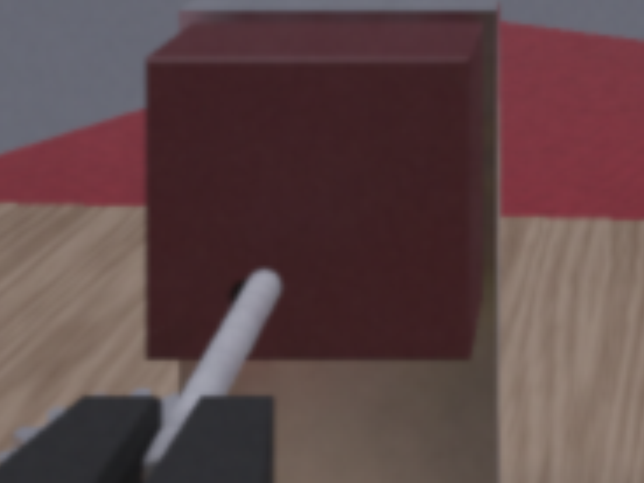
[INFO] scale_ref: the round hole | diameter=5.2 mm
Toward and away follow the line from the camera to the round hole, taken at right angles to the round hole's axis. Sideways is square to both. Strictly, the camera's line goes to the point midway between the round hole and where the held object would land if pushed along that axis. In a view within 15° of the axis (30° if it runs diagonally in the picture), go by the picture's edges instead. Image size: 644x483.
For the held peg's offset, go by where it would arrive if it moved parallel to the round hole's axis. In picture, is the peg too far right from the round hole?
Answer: Yes
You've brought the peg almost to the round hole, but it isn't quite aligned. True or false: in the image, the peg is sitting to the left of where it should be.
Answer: False
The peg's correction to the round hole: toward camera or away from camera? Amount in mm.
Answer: Away from camera, 6 mm.
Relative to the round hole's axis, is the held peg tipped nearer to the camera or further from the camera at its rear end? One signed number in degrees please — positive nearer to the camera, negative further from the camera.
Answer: -2
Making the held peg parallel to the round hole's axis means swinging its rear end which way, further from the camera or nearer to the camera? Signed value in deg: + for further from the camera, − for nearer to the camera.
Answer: -2
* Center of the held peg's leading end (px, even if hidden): (265, 284)
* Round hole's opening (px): (246, 299)
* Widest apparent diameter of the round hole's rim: 36 px
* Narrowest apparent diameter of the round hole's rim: 35 px
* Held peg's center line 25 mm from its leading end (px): (211, 382)
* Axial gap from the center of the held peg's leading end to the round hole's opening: 6 mm
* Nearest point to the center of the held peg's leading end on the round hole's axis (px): (234, 318)
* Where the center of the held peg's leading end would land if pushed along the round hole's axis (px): (275, 267)
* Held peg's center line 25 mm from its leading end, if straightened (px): (213, 373)
